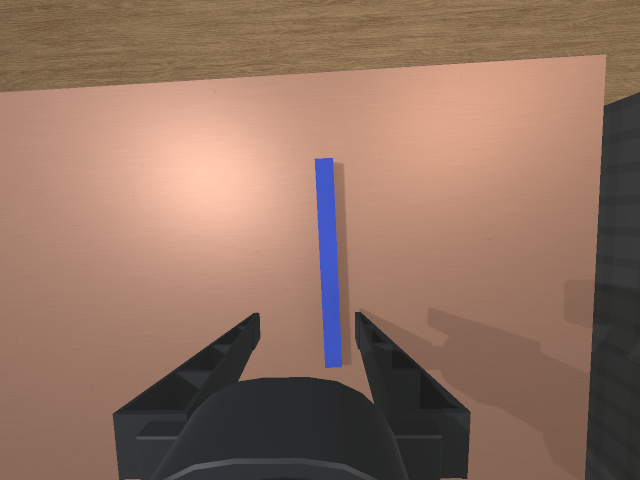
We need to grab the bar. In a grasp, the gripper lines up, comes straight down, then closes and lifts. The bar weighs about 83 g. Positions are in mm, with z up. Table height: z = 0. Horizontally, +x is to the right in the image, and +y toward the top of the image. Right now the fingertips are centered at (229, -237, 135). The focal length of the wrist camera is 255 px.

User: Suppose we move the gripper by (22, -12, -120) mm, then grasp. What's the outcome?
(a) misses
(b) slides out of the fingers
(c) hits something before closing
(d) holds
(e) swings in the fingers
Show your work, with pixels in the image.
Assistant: Open fingertips: (305, 289) and (360, 288)
Their height above the table: 15 mm
Way in: clear.
The fingers overlap it by 6 mm from their tips.
Width at the pads: 19 mm
Once gripped, the pads press on it head-on.
Weight: about 83 g
Center of mass: (328, 265), 26 mm horizontally from the middle of where it's gripped
The pads can hold that.
Answer: d
